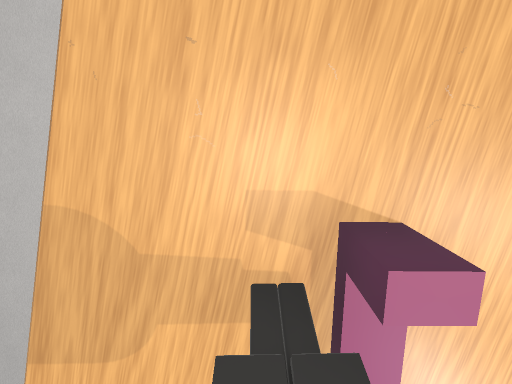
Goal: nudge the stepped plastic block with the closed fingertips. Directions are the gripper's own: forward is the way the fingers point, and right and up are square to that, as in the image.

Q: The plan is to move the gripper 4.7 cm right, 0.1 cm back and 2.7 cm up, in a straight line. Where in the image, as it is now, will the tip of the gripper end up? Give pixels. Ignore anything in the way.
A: (386, 253)

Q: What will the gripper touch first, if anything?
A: The stepped plastic block

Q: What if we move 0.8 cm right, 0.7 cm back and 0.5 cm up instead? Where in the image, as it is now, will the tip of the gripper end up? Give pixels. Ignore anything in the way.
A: (297, 304)

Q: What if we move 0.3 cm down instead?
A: (277, 306)

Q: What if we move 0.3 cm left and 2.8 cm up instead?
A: (270, 251)
